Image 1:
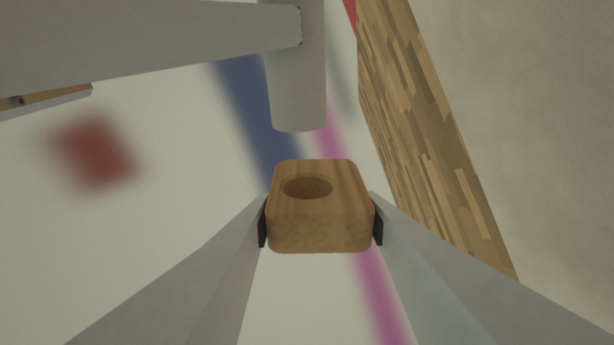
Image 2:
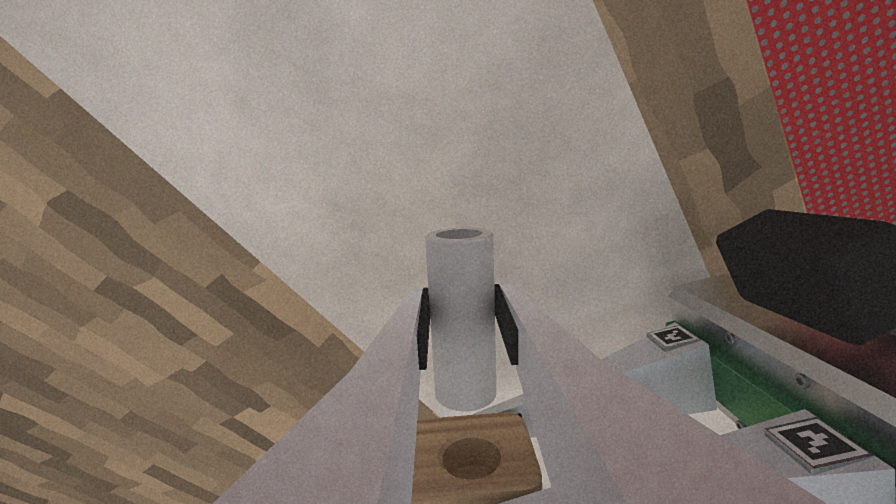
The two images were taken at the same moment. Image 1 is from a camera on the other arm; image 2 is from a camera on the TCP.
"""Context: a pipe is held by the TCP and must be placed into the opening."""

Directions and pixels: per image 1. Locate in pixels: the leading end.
(299, 123)

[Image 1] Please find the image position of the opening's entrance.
(307, 184)

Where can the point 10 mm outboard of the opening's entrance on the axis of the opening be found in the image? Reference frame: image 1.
(307, 164)

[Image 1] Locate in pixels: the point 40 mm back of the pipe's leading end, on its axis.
(291, 9)

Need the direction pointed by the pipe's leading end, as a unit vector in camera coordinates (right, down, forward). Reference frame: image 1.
[0.06, 0.89, 0.46]

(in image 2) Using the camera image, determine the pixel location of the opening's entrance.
(471, 453)

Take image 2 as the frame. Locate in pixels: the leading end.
(465, 391)

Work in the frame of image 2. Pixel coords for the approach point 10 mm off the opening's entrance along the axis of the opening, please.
(469, 430)

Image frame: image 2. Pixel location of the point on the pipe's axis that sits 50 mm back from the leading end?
(460, 258)

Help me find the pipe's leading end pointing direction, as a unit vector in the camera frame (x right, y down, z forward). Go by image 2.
[0.05, 0.97, 0.25]

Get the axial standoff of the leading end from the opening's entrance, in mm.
28.1 mm

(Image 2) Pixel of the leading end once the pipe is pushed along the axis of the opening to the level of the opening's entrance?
(470, 459)

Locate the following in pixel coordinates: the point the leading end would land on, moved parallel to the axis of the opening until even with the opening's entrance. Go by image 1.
(301, 184)

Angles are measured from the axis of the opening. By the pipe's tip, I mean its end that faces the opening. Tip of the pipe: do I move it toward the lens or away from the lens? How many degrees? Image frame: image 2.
Toward the lens, 2°

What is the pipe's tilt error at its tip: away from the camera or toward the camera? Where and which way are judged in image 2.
The tip is off by 2° away from the camera.

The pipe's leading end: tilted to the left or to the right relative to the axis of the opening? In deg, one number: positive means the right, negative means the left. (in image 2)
-2

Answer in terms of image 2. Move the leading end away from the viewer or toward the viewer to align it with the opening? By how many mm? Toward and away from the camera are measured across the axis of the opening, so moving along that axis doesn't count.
Away, 2.9 mm

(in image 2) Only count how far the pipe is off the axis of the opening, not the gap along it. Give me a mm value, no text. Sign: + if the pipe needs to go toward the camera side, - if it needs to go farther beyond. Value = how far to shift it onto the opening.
-2.9

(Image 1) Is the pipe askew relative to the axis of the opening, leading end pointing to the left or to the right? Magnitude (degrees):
Right, 3 degrees

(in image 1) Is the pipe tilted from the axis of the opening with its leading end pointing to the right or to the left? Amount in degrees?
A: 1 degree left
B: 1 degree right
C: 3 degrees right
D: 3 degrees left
C
